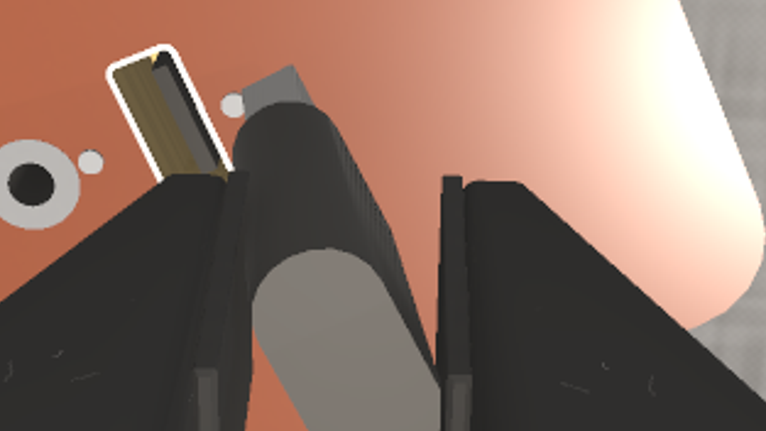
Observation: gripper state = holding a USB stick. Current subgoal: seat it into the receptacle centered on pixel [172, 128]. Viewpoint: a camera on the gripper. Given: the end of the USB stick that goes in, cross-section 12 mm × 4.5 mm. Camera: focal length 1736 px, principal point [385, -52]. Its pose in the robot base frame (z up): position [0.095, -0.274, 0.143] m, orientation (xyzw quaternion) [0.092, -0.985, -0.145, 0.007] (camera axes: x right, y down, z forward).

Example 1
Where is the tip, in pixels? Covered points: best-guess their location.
[300, 140]

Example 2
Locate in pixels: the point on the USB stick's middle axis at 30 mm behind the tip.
[340, 316]

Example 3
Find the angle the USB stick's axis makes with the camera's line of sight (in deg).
21.2°

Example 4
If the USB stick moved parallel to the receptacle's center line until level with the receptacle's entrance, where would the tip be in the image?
[303, 126]

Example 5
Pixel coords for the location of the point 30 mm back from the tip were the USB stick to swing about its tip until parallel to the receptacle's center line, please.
[271, 335]

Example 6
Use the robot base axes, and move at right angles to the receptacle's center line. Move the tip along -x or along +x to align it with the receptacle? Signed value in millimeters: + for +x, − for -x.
10.1

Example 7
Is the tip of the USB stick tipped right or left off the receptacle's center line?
left

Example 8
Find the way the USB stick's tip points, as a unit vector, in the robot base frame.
[0.13, 0.06, -0.99]

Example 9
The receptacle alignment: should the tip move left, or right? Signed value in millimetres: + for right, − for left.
-9.9

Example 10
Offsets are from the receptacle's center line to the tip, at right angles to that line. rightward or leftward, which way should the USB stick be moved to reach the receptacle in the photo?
leftward

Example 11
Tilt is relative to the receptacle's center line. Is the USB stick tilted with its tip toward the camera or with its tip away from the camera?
It's tilted 4.1° with its tip away from the camera.

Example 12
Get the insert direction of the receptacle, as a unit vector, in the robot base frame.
[0.00, 0.00, -1.00]

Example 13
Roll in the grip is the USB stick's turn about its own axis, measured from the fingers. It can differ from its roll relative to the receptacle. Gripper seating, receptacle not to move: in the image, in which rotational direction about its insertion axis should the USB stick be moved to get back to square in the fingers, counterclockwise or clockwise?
Clockwise

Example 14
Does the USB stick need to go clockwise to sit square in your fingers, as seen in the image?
Yes

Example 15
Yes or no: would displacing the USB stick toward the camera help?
No

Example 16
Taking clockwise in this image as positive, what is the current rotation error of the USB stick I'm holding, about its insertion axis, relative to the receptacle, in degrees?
-2.6°

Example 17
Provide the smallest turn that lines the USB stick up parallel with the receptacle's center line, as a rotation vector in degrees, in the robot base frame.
[-4, 7, 0]

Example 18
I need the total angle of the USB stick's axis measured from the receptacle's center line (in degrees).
8.3°

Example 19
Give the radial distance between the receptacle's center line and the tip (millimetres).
10.3 mm
